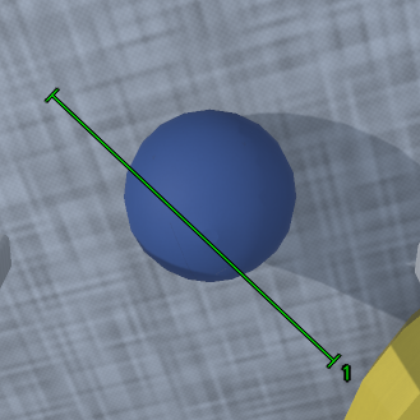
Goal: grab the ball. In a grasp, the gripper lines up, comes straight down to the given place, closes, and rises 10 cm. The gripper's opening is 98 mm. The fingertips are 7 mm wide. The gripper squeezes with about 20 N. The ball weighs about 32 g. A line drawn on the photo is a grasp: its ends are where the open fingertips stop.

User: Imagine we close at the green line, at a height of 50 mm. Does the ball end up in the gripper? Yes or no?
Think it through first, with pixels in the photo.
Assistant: Open fingertips: [51, 95] and [333, 360]
Way in: clear.
Between the pads: nothing. They close 3 mm short of it.
Answer: No
